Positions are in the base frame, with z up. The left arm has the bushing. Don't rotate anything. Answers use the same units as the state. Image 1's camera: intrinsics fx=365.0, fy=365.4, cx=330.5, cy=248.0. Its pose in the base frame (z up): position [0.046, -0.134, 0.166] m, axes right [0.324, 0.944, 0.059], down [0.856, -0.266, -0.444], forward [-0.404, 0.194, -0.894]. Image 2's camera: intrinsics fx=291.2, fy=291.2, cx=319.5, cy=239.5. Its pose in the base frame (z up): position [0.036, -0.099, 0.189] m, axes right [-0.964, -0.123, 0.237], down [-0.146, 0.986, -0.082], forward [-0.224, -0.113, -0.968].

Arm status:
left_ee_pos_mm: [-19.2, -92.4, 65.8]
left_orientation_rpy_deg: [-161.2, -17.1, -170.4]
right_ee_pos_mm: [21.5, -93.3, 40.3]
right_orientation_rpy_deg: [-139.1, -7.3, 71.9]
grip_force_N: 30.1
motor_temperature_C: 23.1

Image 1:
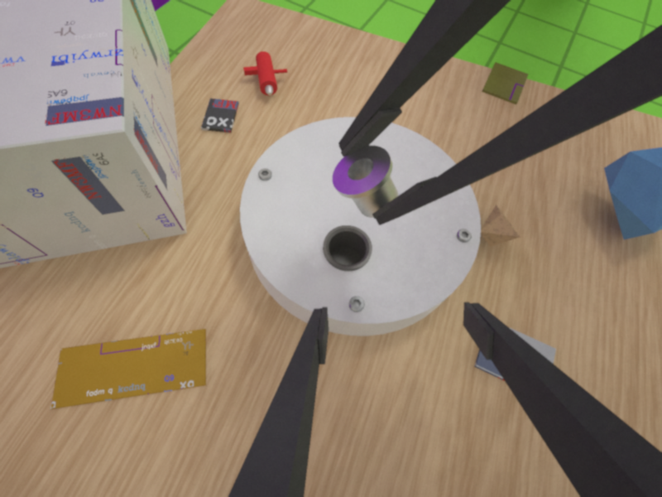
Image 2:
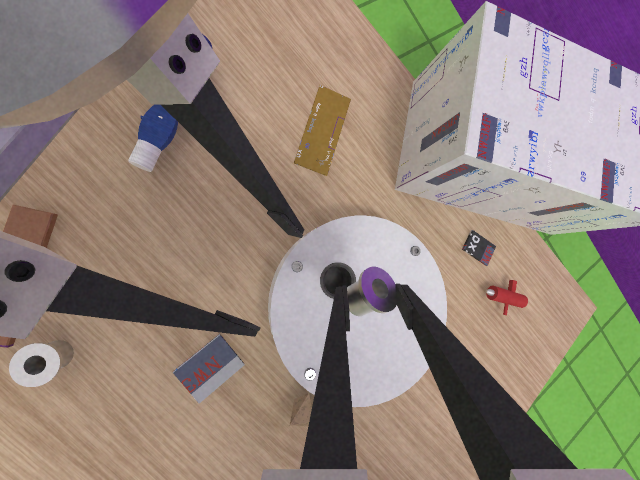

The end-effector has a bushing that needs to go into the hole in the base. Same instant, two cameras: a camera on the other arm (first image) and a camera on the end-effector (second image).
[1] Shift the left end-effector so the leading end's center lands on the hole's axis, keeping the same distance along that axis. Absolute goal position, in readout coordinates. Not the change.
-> [-20.5, -99.7, 65.8]
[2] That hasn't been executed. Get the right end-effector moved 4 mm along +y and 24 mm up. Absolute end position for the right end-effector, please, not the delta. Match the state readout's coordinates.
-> [21.5, -89.3, 64.3]
